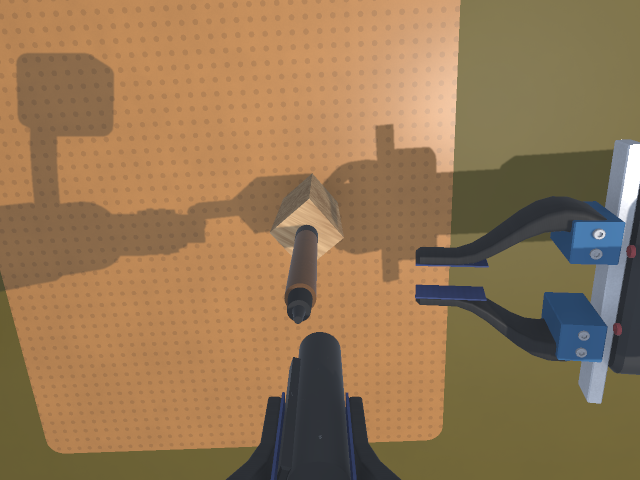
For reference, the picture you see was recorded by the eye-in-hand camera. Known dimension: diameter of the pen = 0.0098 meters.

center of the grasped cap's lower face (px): [319, 350]
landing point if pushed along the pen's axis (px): [319, 339]
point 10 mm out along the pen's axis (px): [296, 334]

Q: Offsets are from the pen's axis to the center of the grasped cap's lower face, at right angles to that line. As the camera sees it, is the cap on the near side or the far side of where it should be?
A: the far side
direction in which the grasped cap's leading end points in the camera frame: [0.00, -0.28, 0.96]

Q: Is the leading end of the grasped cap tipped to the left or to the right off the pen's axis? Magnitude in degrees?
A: 0 degrees

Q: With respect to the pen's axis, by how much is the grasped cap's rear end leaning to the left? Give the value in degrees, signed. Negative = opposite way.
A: 0
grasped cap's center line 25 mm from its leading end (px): [319, 395]
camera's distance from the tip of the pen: 15.9 cm
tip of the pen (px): [298, 320]
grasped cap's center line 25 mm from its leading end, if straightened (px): [319, 395]

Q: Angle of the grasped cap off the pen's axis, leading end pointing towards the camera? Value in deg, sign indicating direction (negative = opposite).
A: 0
